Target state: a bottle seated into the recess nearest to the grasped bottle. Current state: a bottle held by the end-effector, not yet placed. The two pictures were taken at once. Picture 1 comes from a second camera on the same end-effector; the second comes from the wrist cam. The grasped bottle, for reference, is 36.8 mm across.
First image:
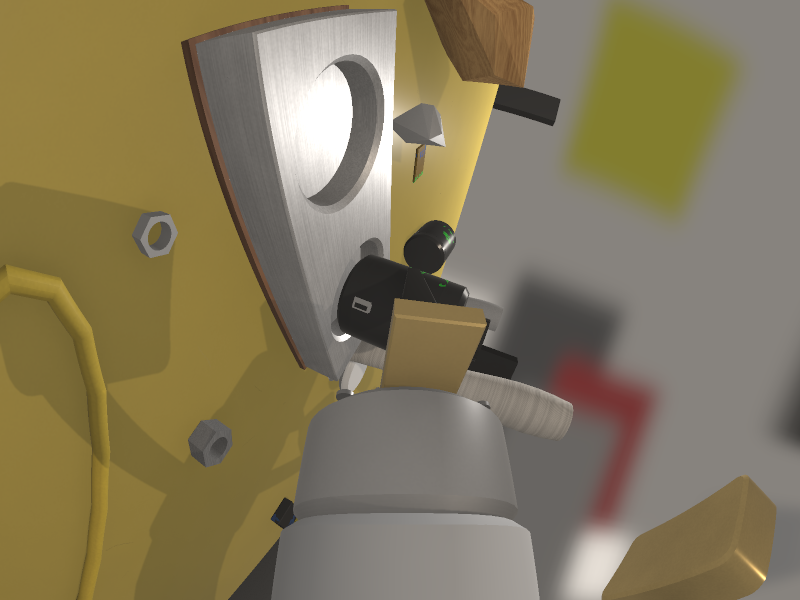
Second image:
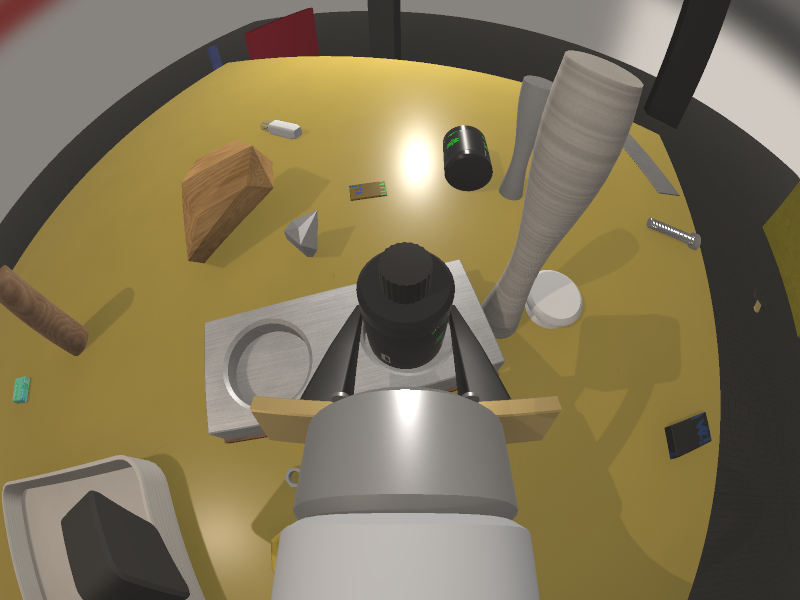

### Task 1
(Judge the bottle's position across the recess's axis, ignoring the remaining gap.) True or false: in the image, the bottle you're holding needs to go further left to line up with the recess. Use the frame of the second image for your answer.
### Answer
False

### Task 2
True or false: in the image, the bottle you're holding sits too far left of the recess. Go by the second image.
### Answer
True

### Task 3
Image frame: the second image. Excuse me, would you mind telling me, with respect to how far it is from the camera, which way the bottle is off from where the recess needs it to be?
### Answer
Too near the camera

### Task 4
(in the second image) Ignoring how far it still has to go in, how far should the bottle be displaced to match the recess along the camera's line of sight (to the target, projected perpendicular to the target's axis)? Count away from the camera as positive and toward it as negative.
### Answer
+4.1 mm

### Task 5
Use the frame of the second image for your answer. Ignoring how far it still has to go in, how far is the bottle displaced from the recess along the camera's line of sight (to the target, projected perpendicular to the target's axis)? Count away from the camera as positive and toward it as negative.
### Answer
-4.1 mm
